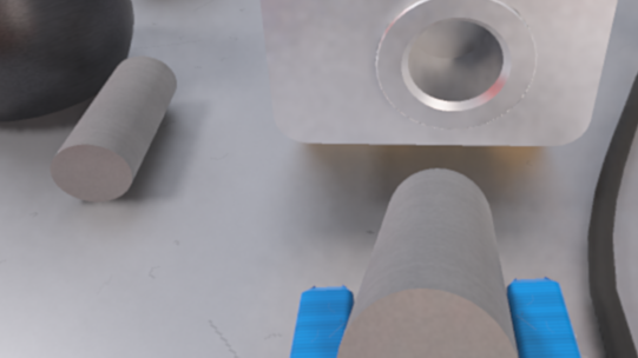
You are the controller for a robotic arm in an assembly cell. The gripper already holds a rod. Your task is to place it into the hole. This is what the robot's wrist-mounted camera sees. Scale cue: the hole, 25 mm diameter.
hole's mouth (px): [456, 66]
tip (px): [439, 220]
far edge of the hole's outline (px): [460, 105]
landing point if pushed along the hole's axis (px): [430, 120]
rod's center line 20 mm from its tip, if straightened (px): [446, 308]

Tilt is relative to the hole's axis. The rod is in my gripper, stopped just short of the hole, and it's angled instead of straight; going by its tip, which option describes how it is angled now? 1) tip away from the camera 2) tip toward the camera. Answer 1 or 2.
1

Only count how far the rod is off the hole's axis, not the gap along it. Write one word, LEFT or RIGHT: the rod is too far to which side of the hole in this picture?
LEFT

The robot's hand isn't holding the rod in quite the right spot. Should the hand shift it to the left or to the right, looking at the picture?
It should shift it to the right.

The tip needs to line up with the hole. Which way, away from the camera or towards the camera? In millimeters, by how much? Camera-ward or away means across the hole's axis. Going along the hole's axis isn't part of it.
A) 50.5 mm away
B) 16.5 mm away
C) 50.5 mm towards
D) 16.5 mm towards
D

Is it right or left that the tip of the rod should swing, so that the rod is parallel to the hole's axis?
left
